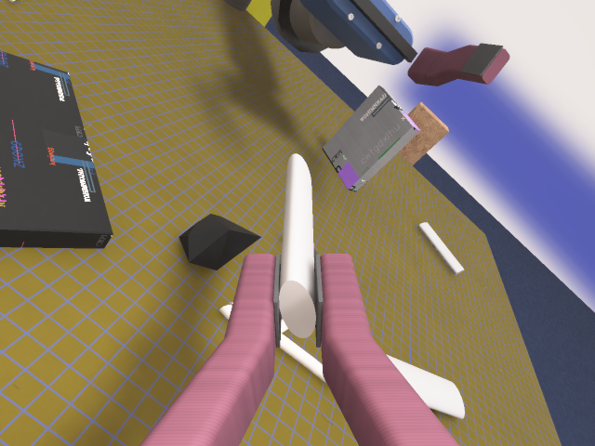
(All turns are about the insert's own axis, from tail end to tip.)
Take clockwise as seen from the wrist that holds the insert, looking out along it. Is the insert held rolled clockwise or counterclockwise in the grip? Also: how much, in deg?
8 deg counterclockwise
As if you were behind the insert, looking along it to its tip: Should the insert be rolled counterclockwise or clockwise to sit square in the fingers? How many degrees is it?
8 deg clockwise
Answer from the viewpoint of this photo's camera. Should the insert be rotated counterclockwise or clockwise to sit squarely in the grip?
Clockwise
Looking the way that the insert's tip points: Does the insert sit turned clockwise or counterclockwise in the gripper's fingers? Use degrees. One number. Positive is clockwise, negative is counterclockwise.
-8
